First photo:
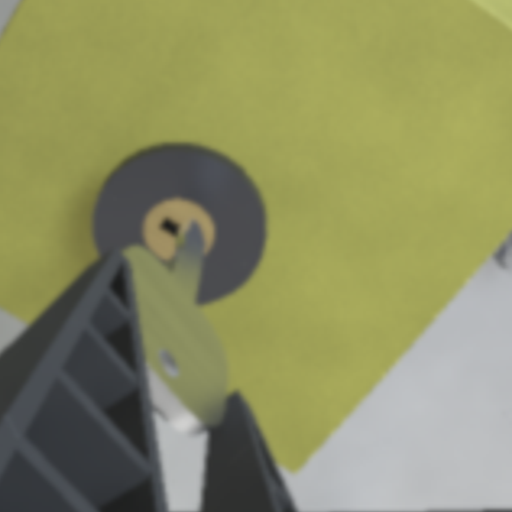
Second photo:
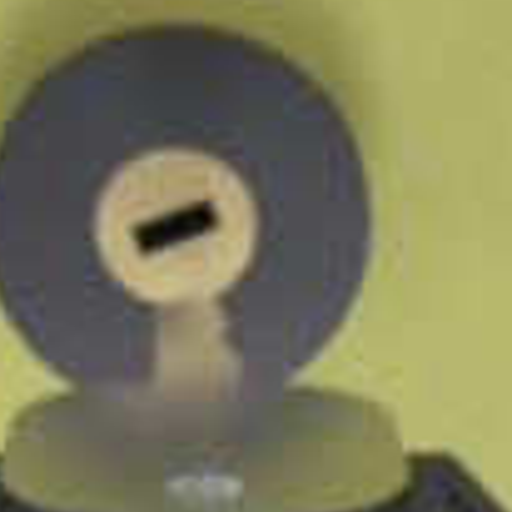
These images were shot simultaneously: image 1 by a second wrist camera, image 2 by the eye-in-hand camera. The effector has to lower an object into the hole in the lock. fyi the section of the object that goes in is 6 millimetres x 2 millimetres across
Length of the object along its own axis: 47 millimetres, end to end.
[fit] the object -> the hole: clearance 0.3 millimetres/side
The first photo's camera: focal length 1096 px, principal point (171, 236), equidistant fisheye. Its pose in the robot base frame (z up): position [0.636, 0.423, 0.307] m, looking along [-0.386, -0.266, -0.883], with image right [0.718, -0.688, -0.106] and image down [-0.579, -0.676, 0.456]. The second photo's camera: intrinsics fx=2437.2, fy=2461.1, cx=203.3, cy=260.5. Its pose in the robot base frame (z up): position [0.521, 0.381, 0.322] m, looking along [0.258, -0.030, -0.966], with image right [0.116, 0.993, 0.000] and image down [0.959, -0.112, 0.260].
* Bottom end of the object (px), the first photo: (191, 224)
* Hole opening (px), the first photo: (178, 231)
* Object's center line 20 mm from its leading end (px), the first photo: (178, 284)
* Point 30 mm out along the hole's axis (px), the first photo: (157, 325)
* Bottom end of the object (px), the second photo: (198, 307)
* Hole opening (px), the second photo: (175, 227)
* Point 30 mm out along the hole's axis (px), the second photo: (170, 344)
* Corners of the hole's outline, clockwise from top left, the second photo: (129, 227), (210, 196), (222, 227), (141, 258)
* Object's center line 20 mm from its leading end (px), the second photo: (200, 391)
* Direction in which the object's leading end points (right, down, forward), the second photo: [-0.01, -0.26, 0.97]
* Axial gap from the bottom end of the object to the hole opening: 0.0054 m
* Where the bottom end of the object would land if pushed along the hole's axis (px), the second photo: (198, 287)
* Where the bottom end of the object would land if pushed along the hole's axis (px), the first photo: (194, 210)

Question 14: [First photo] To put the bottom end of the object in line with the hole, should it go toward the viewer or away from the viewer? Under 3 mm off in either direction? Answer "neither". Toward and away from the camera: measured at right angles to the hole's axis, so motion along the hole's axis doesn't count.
Away

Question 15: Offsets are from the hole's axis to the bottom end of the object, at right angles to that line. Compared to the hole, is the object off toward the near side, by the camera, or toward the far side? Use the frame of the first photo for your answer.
Toward the near side, 4.6 mm.

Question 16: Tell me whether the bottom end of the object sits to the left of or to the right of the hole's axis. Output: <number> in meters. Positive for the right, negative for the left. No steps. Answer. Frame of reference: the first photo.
0.0019

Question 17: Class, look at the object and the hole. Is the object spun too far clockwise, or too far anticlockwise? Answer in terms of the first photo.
clockwise

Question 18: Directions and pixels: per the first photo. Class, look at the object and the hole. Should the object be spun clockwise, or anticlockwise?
anticlockwise

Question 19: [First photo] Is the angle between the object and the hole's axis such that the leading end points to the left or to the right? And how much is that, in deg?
1° right

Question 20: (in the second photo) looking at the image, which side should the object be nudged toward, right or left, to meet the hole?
left
